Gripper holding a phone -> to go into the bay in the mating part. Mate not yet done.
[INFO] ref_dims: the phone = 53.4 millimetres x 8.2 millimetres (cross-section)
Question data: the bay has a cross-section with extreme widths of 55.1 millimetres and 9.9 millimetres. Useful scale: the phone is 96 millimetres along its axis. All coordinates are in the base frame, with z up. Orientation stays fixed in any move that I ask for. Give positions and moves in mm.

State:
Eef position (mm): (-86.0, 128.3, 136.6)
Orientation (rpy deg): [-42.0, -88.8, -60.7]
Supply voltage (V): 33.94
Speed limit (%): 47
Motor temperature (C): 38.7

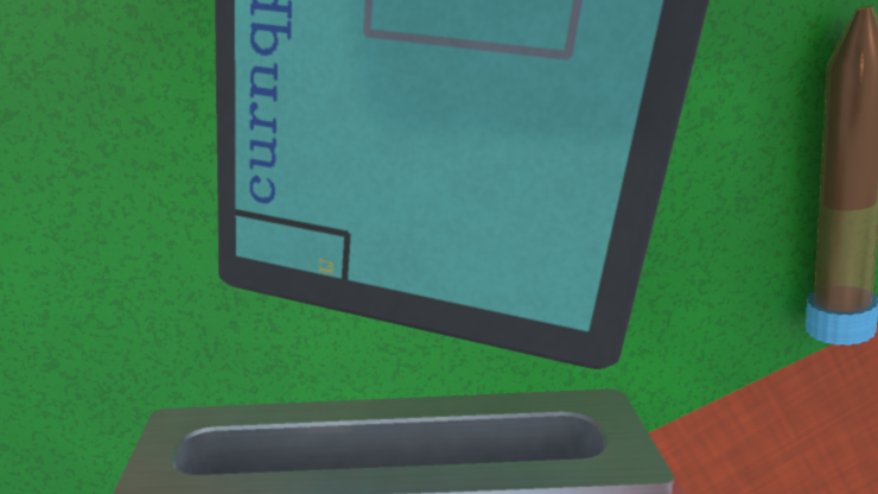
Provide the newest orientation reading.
[-42.0, -88.8, -60.7]
